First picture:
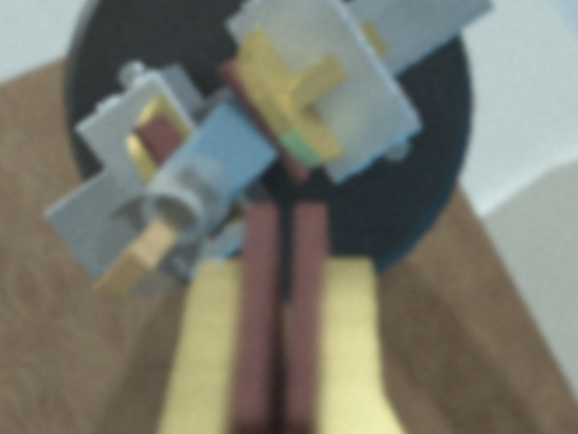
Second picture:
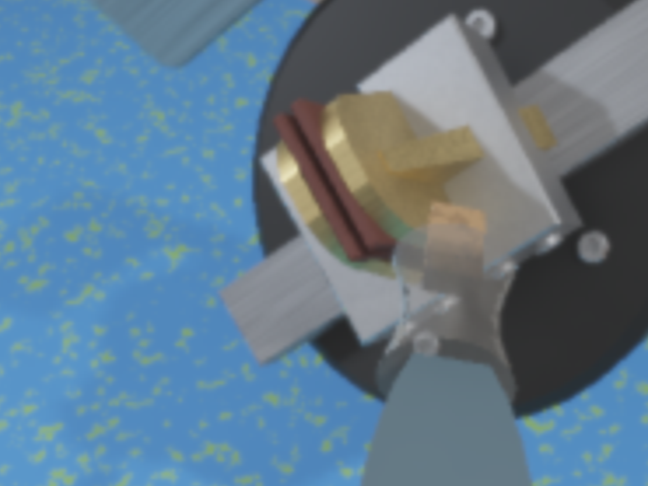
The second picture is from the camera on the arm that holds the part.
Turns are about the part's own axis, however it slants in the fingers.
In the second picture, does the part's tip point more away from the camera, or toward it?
away
